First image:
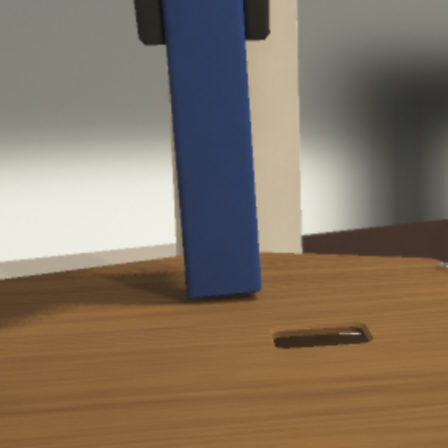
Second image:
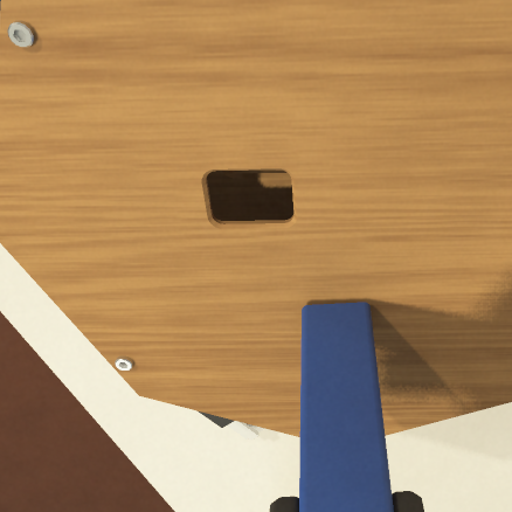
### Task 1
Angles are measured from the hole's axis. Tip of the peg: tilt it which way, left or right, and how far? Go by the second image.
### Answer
2° to the right
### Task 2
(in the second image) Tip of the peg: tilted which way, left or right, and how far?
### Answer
2° to the left
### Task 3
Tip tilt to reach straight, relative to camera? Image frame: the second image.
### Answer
4° toward the camera.
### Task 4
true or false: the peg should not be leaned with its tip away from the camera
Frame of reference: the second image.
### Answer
true
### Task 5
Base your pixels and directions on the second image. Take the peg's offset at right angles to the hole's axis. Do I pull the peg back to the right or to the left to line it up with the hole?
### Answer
left
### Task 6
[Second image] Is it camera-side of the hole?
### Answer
No.
